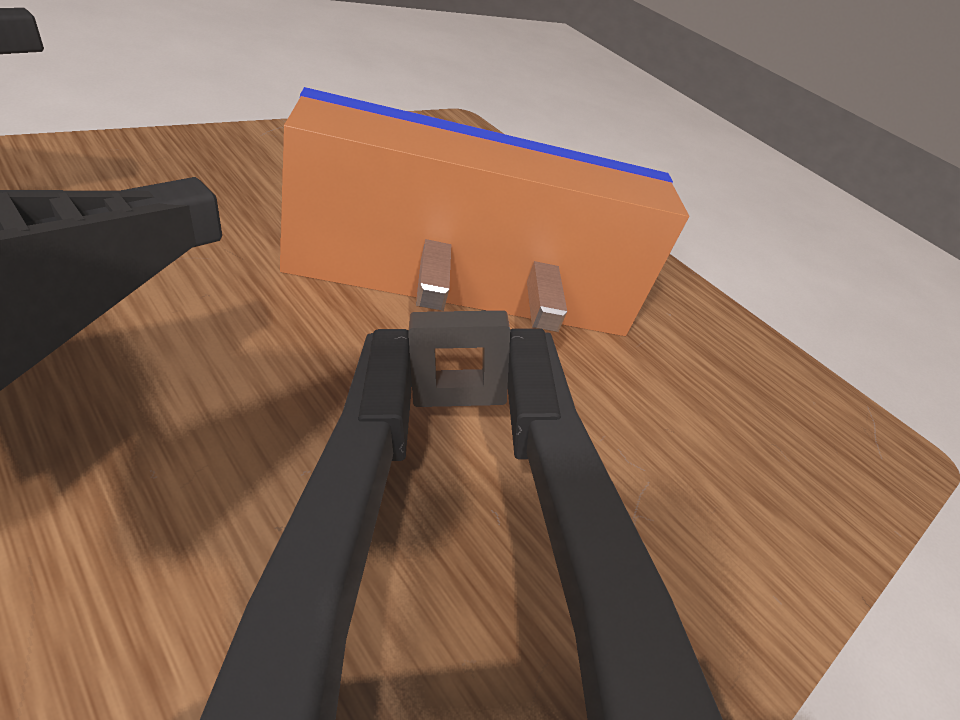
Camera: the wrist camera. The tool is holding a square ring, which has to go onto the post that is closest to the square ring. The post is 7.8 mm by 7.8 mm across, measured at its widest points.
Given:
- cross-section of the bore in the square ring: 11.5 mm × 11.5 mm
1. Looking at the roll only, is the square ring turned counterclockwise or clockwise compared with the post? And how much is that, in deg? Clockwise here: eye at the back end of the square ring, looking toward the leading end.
Counterclockwise, 13°
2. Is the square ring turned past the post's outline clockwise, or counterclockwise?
counterclockwise
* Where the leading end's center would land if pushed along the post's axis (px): (460,299)
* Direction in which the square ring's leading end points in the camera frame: [-0.05, -0.57, 0.82]
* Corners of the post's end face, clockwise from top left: (423,289), (445,293), (440,310), (419,306)
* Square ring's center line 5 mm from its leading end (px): (459,362)
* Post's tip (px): (432,299)
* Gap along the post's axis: 21.0 mm
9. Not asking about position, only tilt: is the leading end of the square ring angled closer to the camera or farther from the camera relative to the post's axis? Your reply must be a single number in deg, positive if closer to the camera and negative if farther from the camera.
-7
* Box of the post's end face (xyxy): [419, 289, 445, 310]
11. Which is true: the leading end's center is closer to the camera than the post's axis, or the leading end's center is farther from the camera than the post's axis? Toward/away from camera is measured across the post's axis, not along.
Closer
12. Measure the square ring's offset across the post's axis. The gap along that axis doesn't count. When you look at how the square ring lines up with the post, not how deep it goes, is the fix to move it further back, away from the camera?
Yes
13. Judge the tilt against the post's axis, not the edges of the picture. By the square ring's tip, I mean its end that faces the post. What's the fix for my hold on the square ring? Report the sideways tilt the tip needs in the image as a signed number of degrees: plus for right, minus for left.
2°
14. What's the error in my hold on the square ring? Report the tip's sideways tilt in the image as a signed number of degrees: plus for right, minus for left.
-2°
